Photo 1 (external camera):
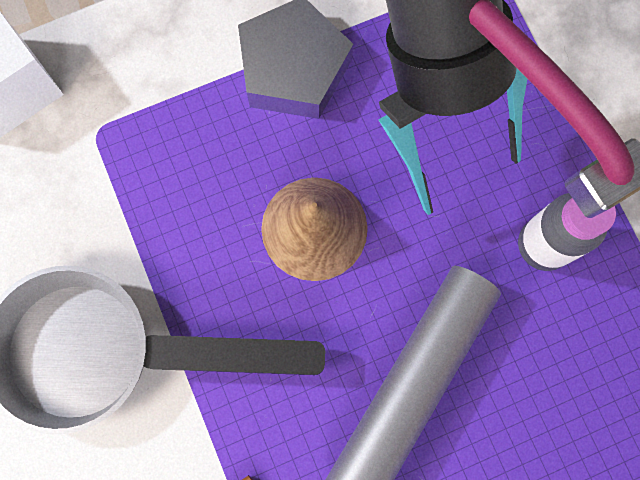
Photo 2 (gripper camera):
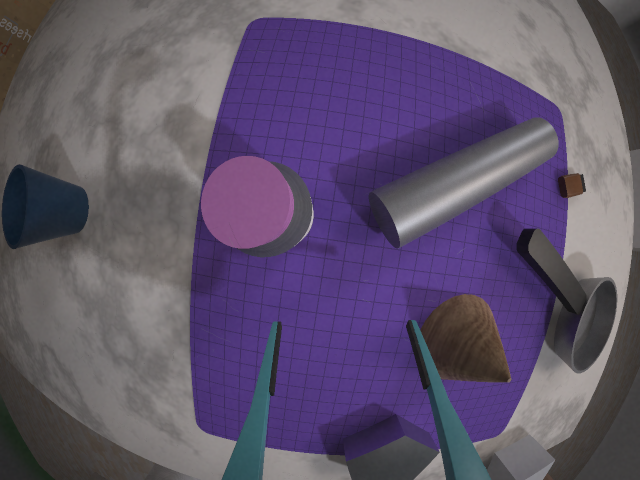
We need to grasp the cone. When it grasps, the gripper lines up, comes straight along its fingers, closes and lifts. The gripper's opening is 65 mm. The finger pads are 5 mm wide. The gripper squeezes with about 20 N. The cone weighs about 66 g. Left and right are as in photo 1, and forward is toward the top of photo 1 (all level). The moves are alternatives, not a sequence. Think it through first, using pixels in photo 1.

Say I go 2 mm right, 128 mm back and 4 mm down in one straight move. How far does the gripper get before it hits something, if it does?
Path of the gripper's tip: (472, 186) to (483, 381)
Height above the table: 49 mm to 45 mm
Nothing is in the way.
Answer: All the way

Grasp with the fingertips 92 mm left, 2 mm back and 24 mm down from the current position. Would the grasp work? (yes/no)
Open fingertips: (292, 221) and (373, 175)
Their height above the table: 25 mm
Way in: a finger hits the cone at (288, 211).
Answer: no
